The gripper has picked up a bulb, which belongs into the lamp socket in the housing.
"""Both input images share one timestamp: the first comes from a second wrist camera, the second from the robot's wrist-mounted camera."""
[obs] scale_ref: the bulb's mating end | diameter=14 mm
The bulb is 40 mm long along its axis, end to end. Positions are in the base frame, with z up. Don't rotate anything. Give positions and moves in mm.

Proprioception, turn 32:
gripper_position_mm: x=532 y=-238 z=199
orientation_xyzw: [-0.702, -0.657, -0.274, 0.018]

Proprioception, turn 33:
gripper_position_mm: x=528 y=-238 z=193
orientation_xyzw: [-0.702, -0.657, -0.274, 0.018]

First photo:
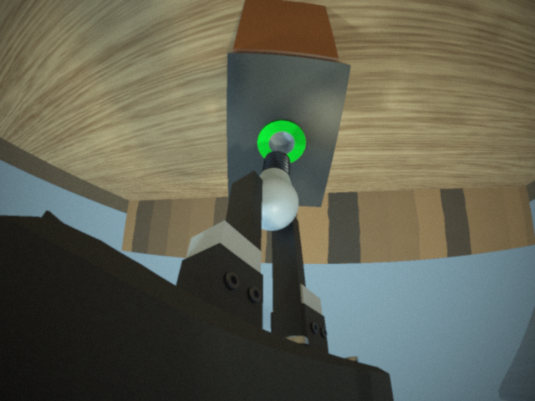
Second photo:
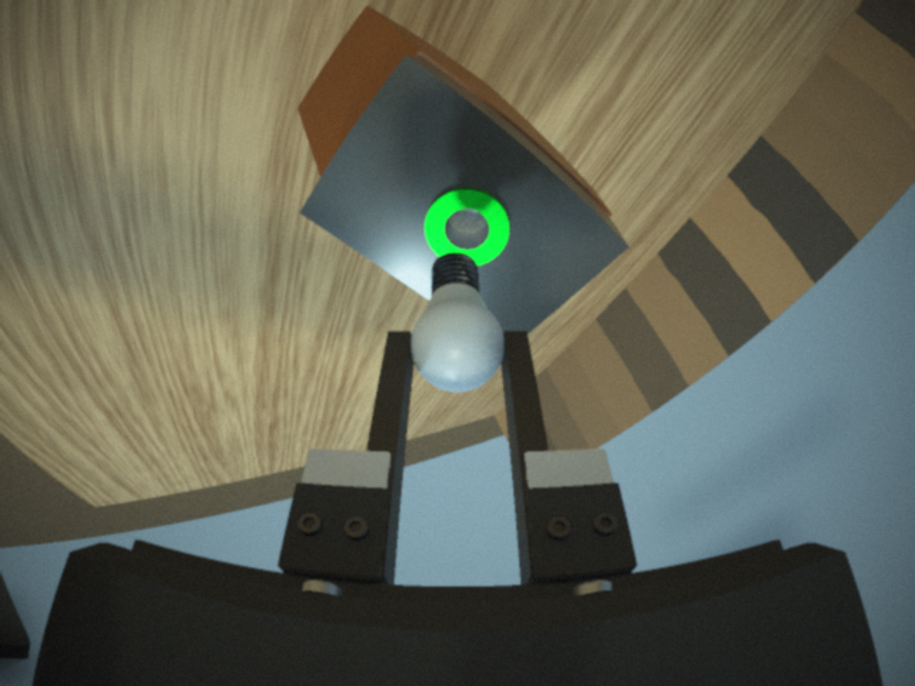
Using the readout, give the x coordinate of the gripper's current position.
528 mm

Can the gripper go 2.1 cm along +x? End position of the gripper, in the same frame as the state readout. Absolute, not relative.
x=549 y=-238 z=193

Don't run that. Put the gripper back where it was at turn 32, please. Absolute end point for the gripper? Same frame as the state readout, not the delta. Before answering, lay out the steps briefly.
Now at x=528 y=-238 z=193
Move by x=4 y=0 z=6
x: 528 + 4 = 532
y: -238 + 0 = -238
z: 193 + 6 = 199
Answer: x=532 y=-238 z=199
